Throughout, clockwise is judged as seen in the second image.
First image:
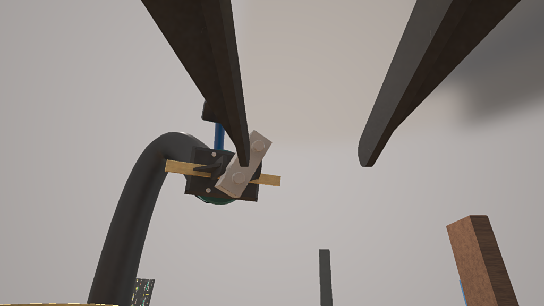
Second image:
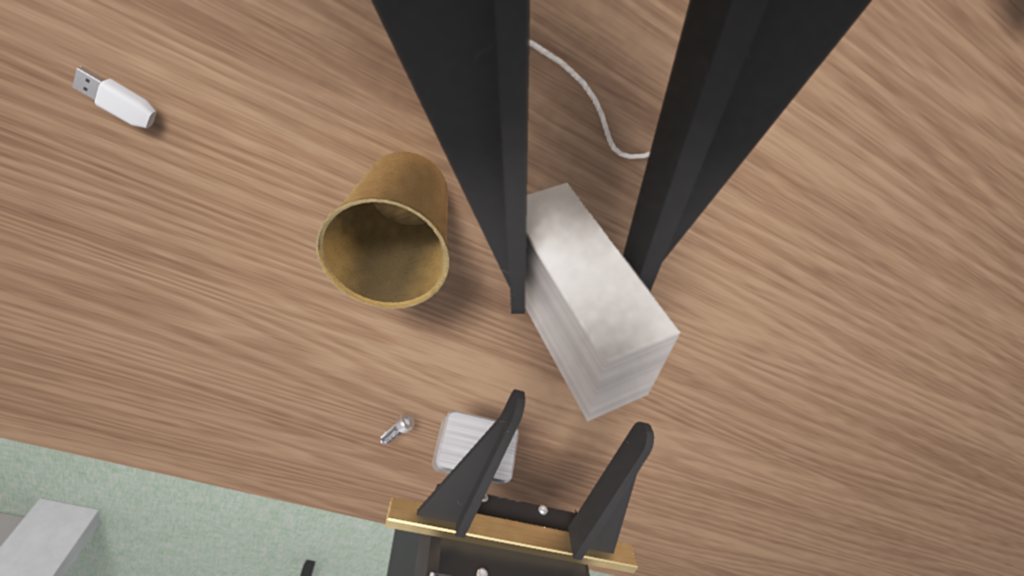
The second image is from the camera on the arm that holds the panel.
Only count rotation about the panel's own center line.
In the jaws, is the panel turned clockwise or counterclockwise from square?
Counterclockwise
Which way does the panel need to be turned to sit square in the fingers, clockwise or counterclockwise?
Clockwise
